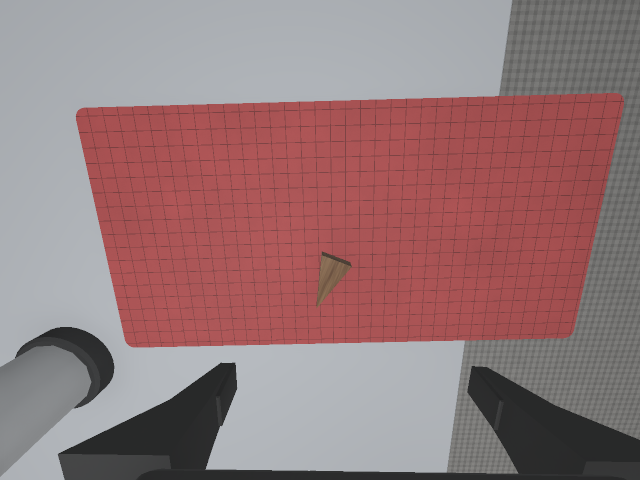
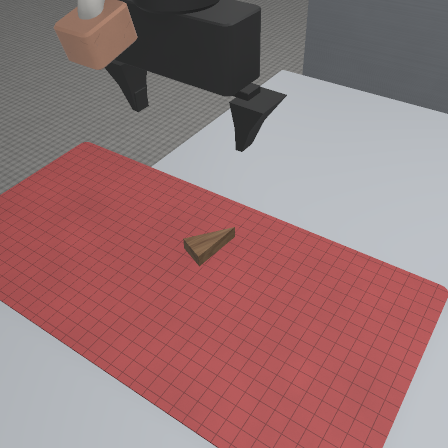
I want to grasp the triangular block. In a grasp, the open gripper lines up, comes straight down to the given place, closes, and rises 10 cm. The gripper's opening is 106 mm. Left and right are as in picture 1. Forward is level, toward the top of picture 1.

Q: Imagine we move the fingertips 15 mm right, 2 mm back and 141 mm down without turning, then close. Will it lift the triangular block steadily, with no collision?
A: Yes.

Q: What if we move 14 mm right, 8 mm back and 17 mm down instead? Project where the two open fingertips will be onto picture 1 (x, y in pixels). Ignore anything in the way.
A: [275, 364] and [475, 367]

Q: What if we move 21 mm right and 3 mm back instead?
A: [282, 381] and [512, 385]

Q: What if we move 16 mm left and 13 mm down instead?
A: [214, 355] and [423, 359]

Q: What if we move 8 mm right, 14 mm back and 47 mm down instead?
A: [274, 340] and [437, 343]
